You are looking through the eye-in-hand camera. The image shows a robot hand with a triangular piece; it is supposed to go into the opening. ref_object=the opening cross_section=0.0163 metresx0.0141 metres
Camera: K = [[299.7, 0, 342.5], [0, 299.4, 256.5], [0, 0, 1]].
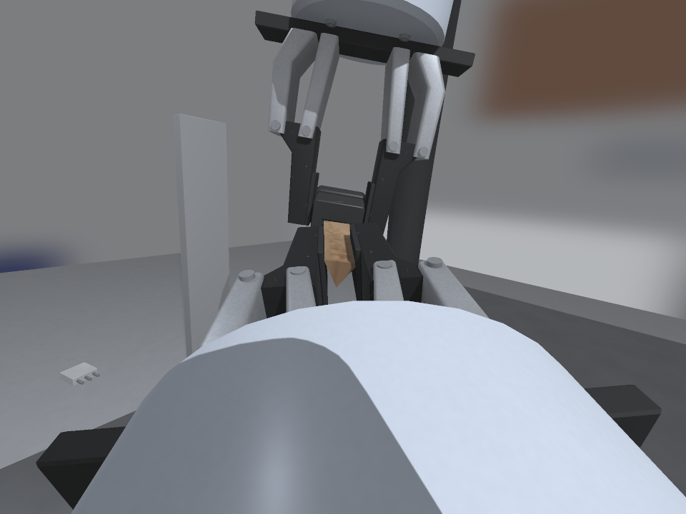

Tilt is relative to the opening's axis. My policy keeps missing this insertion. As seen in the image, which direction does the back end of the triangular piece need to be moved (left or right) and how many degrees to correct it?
Left, 5 degrees
